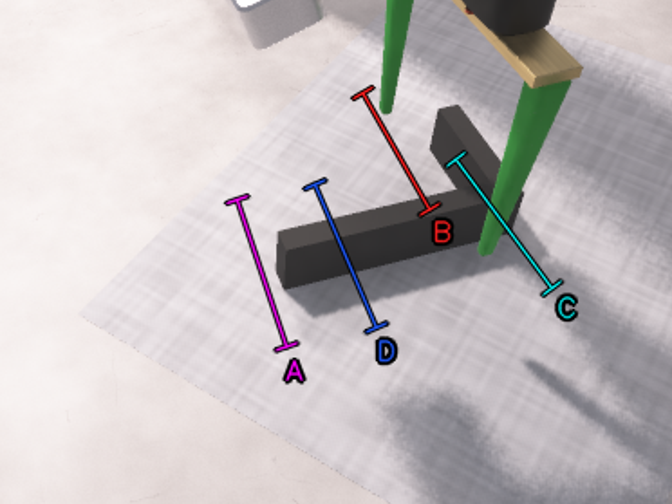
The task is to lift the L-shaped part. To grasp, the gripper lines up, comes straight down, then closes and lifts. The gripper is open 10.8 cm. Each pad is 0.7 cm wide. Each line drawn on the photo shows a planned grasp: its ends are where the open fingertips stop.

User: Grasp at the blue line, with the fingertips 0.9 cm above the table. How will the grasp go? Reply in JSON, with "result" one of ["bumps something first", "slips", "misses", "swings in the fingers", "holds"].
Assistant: {"result": "holds"}
